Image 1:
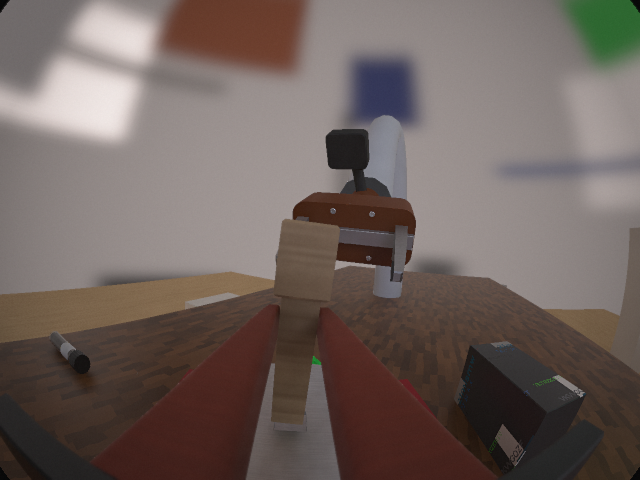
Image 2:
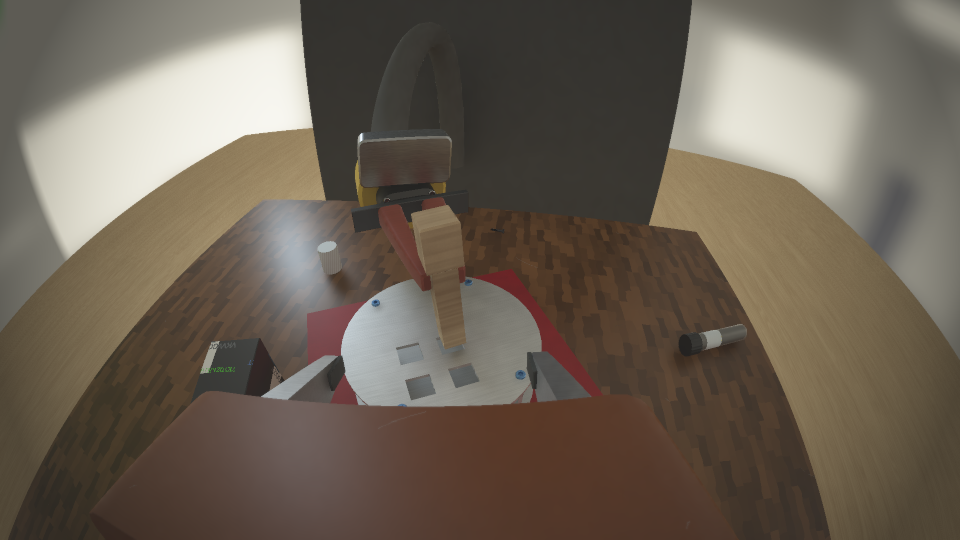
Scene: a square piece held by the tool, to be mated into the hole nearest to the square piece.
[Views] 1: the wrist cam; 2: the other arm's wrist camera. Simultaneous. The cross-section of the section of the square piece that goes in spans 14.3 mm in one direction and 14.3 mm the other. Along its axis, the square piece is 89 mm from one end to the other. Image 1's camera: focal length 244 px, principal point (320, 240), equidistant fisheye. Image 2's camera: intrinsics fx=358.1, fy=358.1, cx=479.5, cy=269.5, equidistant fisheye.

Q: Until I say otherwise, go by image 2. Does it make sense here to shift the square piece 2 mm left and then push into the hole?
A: Not yet. Tilt the square piece's back end 4 deg right, pivoting on its tip. Then make that move, and guide it straight in.
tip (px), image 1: (287, 413)
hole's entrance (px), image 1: (290, 420)
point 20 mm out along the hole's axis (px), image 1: (291, 389)
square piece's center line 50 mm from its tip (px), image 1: (298, 321)
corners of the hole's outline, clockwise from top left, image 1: (276, 409), (306, 411), (306, 431), (273, 429)
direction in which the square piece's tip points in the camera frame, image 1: [-0.13, 0.99, 0.02]
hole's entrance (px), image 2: (450, 343)
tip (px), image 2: (452, 338)
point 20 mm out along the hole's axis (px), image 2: (448, 322)
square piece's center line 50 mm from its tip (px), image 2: (443, 278)
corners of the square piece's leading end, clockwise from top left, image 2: (438, 334), (459, 327), (466, 343), (444, 349)
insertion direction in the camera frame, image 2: [-0.02, 0.80, 0.60]
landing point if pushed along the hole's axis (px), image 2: (452, 343)
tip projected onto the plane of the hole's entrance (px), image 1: (287, 420)
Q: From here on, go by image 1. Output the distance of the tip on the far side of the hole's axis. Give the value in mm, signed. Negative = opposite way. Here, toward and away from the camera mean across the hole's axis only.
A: 0
